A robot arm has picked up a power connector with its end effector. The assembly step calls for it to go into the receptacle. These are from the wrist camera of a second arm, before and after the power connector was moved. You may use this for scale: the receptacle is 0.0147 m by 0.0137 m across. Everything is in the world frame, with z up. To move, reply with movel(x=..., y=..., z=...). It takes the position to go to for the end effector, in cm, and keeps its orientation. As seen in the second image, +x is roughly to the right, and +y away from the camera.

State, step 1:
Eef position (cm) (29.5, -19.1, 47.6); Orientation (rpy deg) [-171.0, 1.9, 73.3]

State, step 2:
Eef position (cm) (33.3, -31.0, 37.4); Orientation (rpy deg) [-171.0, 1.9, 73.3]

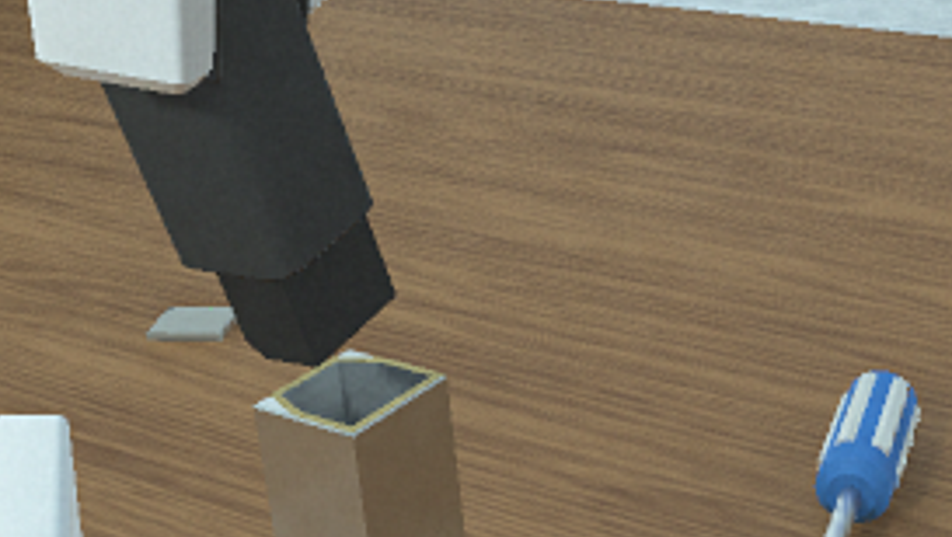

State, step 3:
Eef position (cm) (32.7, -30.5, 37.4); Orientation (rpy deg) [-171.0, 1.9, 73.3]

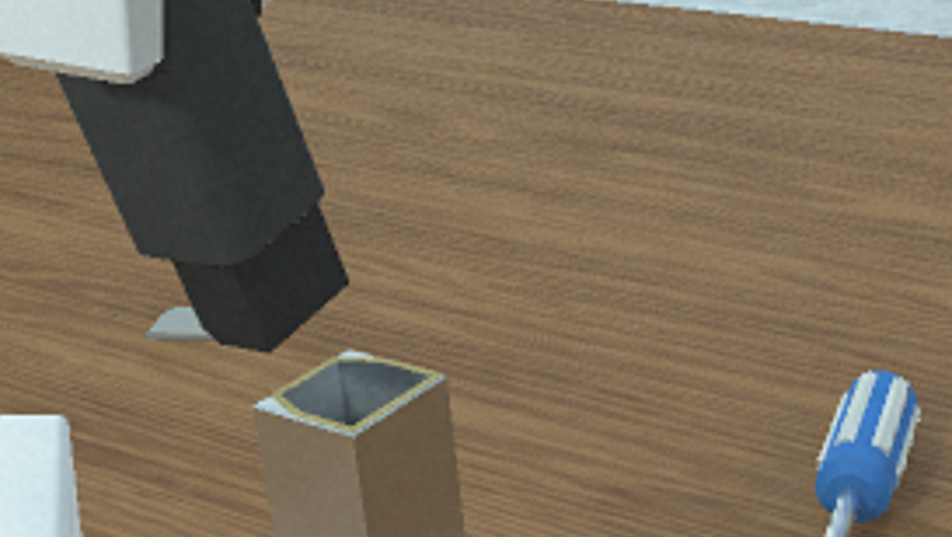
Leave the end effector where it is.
movel(x=32.7, y=-30.5, z=37.4)
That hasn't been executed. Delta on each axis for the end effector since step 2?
(-0.6, 0.5, 0.0)
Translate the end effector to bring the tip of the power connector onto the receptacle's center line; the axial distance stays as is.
movel(x=33.5, y=-30.2, z=37.4)
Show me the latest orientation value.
[-171.0, 1.9, 73.3]
